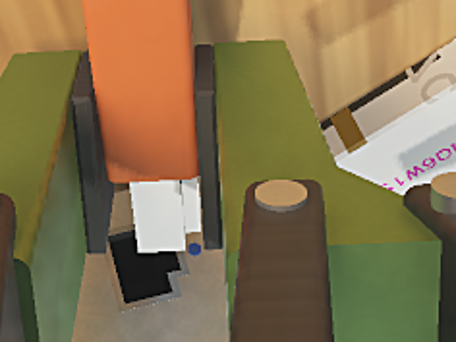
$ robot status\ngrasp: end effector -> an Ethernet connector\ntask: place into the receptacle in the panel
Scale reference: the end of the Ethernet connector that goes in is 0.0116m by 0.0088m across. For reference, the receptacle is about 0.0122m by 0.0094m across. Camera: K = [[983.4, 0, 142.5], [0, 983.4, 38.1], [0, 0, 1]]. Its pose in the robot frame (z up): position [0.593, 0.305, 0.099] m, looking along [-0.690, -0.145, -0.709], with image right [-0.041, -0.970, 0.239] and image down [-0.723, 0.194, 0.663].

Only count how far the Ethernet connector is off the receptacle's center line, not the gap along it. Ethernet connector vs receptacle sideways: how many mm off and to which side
4 mm, right
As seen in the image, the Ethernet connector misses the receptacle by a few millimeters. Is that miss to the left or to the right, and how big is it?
To the right, 4 mm
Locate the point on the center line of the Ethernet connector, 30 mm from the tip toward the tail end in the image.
(145, 56)
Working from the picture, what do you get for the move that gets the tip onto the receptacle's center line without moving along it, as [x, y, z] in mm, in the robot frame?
[-0.1, 4.0, 0.3]
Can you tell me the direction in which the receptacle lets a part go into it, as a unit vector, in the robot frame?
[-1.00, -0.02, 0.00]
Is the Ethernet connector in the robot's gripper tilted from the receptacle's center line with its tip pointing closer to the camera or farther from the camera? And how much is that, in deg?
Closer, 8°
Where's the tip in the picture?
(162, 221)
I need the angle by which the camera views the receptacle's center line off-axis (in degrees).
33°
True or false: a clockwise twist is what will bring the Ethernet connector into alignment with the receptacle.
False
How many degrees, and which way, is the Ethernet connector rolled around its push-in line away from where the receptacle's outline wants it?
14° clockwise.
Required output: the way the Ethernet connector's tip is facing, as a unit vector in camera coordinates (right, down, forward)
[0.08, 0.80, 0.59]
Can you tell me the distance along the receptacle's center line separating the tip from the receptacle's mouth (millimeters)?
9 mm
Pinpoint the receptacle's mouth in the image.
(139, 263)
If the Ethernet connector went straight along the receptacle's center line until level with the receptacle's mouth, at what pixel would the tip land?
(164, 255)
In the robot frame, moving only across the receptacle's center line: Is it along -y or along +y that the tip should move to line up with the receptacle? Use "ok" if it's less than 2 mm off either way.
+y
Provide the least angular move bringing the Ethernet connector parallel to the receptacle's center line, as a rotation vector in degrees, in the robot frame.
[0, -8, 0]
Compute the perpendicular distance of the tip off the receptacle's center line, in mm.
4 mm
